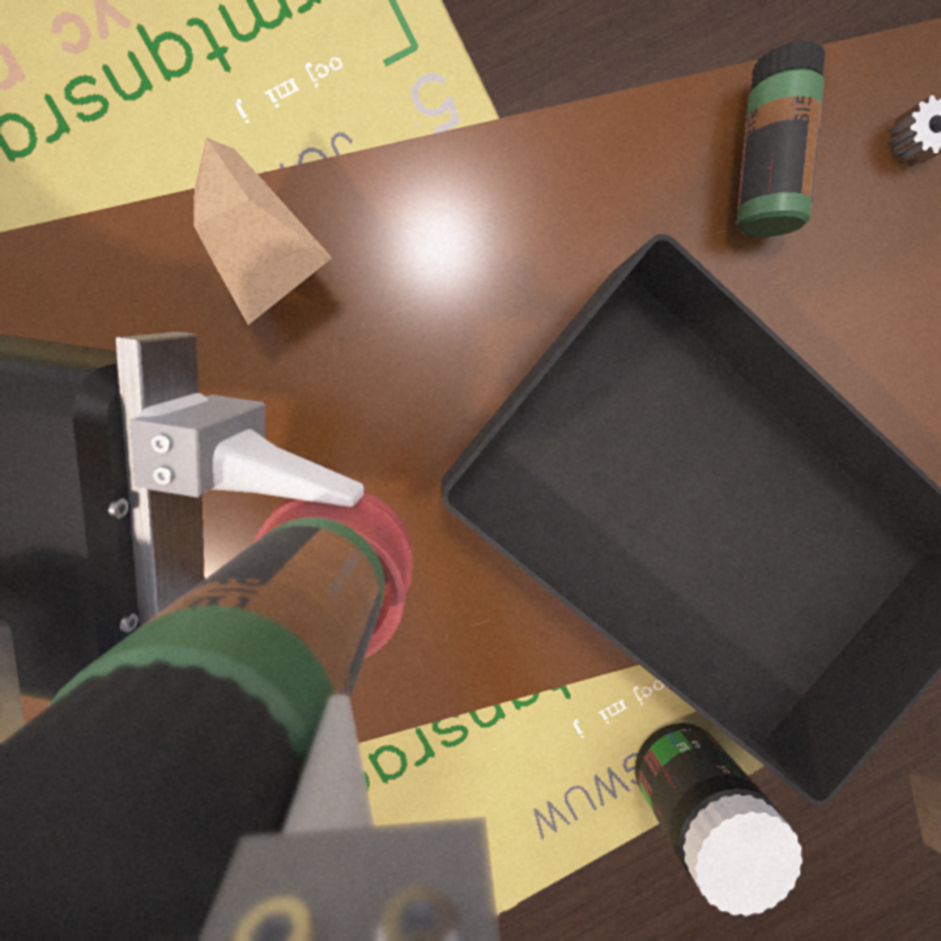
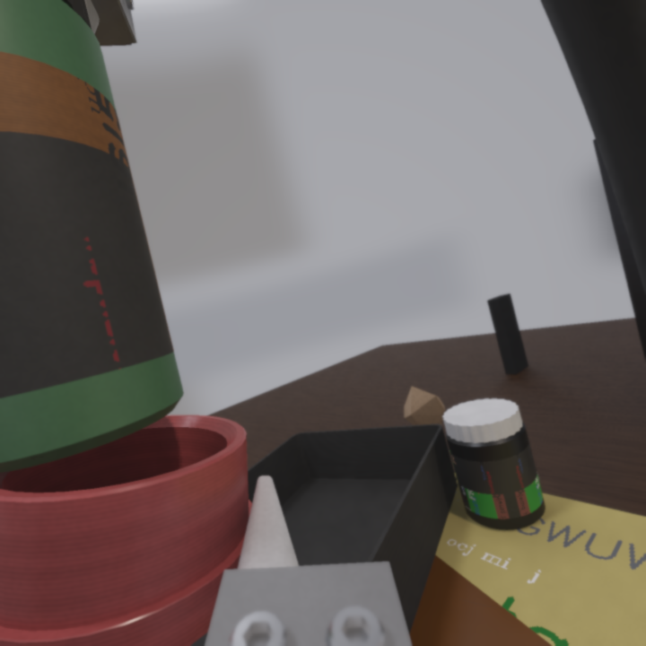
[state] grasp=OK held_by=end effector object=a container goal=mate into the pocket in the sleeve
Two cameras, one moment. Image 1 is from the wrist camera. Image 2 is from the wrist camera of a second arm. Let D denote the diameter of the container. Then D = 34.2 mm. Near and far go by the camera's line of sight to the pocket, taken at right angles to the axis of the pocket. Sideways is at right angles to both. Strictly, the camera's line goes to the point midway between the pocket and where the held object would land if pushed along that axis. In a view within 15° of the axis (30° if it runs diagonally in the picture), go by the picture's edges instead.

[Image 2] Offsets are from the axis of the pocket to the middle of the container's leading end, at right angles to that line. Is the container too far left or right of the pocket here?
left
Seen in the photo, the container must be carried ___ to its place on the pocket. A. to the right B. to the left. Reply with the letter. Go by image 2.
A
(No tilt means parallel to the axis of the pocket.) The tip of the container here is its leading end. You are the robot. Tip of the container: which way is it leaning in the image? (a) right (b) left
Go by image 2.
a
